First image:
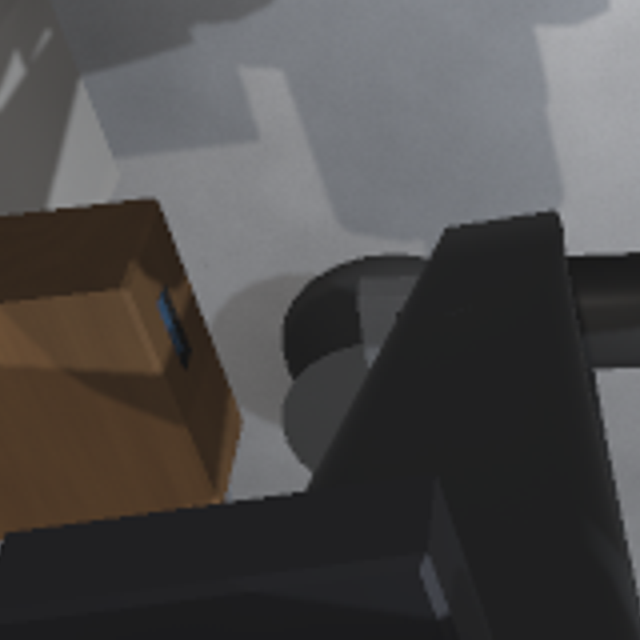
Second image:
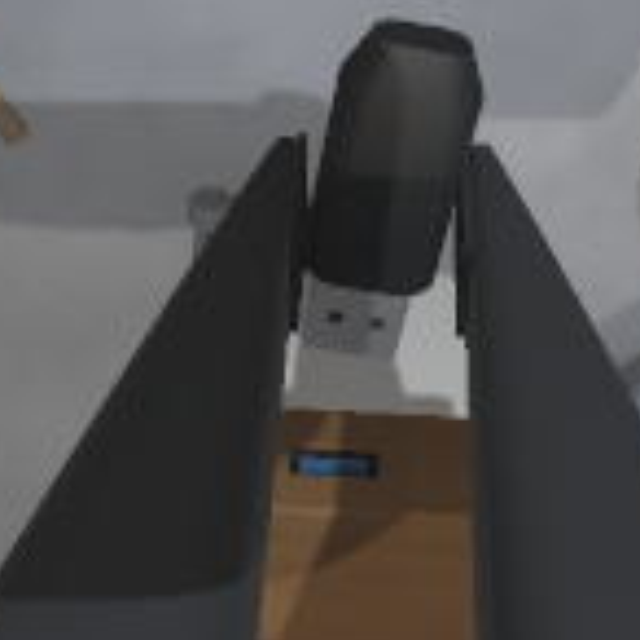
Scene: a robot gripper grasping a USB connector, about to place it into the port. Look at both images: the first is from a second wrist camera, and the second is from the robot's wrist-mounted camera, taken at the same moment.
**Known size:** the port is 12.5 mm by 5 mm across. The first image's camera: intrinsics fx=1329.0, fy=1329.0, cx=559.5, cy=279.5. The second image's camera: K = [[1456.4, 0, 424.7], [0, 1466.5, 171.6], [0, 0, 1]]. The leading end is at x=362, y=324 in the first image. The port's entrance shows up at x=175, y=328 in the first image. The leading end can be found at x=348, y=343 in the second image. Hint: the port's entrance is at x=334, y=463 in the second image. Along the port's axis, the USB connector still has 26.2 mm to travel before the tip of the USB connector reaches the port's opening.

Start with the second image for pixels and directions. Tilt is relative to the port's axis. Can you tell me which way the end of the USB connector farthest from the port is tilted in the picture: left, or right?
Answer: Right

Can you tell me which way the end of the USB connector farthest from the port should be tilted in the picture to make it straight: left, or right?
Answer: Left

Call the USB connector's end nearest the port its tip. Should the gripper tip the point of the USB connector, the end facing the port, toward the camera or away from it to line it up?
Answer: Away from it

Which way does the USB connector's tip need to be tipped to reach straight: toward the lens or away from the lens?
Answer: Away from the lens, by 2°.

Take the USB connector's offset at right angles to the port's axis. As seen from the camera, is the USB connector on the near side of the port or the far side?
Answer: near

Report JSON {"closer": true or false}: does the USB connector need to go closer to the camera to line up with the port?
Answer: {"closer": false}
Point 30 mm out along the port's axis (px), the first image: x=392, y=303
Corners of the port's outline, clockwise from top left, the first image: x=164, y=281, x=192, y=350, x=185, y=374, x=156, y=304
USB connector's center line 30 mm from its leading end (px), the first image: x=588, y=313
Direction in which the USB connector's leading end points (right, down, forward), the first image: [-1.00, 0.05, -0.04]
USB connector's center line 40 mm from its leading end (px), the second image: x=413, y=78
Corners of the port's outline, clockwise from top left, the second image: x=290, y=448, x=378, y=452, x=378, y=478, x=289, y=474
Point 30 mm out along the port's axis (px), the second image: x=349, y=302
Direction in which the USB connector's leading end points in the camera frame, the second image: [-0.21, 0.81, 0.54]
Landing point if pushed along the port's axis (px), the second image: x=335, y=482
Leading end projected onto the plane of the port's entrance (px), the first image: x=170, y=346
